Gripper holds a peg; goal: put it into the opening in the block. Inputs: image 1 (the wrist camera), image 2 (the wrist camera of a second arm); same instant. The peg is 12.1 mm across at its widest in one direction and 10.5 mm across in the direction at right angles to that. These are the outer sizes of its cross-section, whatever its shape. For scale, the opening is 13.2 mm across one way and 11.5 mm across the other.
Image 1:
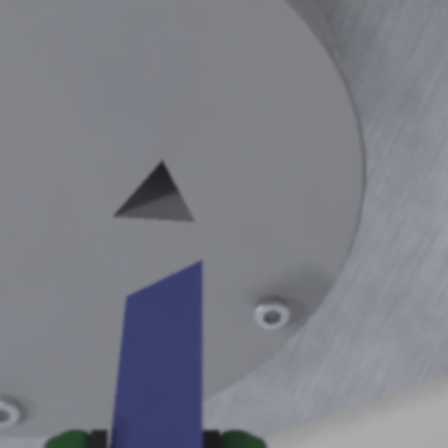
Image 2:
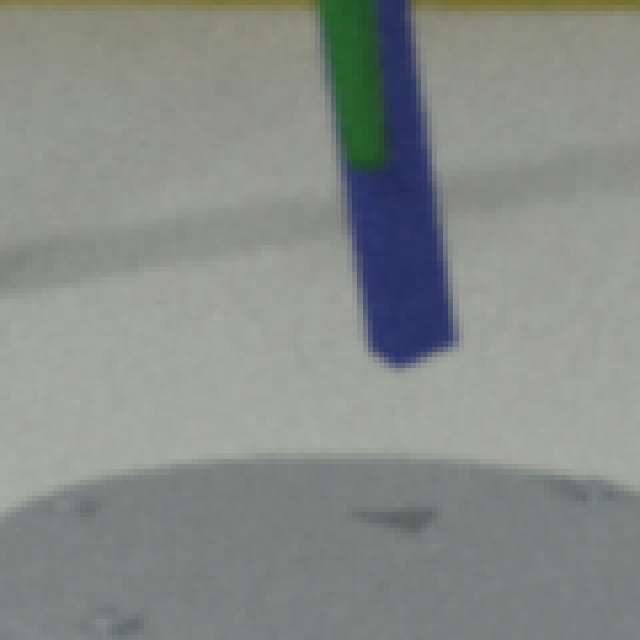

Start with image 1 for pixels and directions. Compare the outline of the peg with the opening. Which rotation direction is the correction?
Counterclockwise
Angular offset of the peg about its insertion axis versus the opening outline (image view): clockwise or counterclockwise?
clockwise
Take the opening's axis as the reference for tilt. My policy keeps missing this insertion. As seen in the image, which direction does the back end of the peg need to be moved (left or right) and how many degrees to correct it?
Right, 4 degrees
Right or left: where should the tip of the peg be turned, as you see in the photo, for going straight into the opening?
left
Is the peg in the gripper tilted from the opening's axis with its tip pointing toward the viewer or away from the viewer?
away
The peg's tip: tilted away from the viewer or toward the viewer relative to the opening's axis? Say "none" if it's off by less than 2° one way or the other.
away
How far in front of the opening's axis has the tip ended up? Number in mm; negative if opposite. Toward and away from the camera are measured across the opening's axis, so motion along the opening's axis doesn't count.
-0.2
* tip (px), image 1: (176, 297)
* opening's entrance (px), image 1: (156, 199)
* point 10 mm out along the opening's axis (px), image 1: (160, 242)
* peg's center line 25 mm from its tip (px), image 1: (172, 425)
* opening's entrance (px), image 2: (401, 518)
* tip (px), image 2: (408, 355)
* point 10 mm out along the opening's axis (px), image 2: (403, 443)
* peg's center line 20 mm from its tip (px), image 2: (386, 206)
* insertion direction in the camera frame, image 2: [-0.01, 0.99, 0.13]
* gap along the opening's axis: 21.3 mm
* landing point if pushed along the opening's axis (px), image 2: (404, 515)
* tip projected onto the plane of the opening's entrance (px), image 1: (167, 199)
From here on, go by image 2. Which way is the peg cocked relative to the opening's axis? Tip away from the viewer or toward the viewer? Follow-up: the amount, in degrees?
away, 4°
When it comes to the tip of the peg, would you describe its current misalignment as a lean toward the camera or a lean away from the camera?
Away
